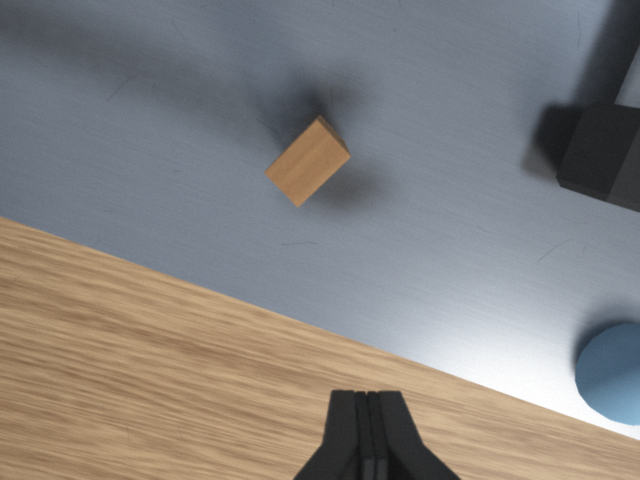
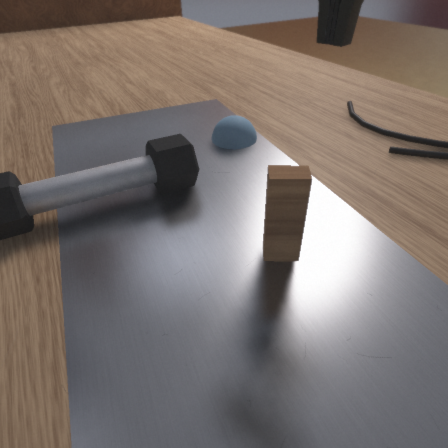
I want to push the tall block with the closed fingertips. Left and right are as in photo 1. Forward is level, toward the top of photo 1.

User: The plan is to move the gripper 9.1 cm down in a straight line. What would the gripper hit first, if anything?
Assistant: Nothing
